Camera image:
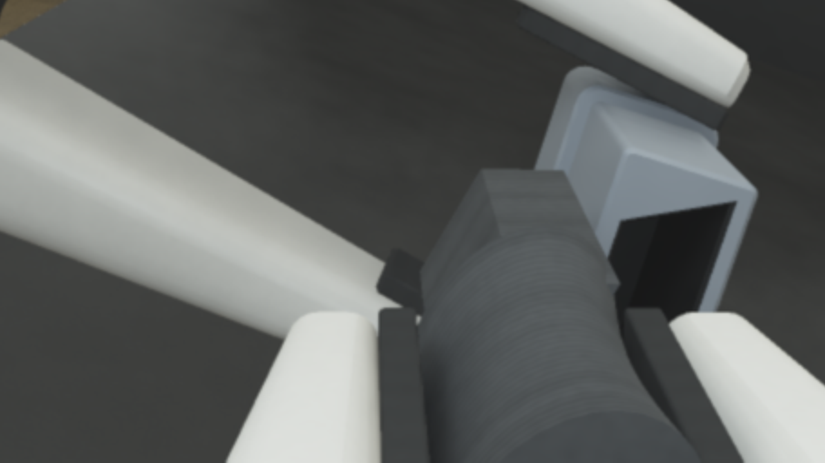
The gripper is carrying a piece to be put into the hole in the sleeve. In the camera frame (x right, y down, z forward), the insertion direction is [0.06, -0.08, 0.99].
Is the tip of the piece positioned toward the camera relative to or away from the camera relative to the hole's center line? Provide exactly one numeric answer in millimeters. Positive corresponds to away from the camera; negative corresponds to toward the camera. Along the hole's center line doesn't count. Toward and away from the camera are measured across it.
-10
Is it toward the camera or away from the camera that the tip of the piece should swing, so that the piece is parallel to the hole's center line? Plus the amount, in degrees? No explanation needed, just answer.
away, 6°
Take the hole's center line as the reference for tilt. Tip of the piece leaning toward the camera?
Yes
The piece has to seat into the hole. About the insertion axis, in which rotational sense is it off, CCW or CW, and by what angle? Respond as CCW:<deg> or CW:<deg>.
CW:12
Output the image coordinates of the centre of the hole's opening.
(647, 301)
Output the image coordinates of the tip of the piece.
(480, 234)
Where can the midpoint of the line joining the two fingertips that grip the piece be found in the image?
(517, 376)
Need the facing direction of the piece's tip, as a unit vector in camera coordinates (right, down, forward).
[0.00, -0.17, 0.99]
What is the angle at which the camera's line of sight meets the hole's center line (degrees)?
22°
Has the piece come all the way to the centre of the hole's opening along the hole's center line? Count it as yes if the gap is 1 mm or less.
yes
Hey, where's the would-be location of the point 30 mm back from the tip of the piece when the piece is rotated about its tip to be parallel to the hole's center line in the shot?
(499, 391)
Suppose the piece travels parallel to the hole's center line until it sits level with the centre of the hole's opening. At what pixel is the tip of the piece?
(480, 231)
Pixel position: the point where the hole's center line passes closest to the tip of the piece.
(648, 304)
